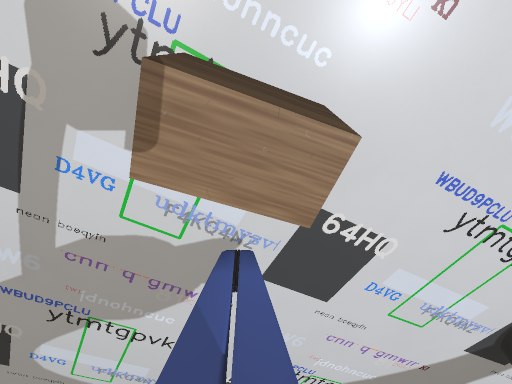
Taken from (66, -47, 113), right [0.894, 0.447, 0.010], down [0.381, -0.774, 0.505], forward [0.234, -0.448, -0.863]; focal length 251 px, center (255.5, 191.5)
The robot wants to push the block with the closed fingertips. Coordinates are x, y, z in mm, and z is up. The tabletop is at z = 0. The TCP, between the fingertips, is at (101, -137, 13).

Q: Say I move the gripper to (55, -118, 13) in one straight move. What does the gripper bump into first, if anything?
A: Nothing

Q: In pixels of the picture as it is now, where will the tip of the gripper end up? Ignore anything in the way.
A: (162, 192)

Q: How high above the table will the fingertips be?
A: 13 mm
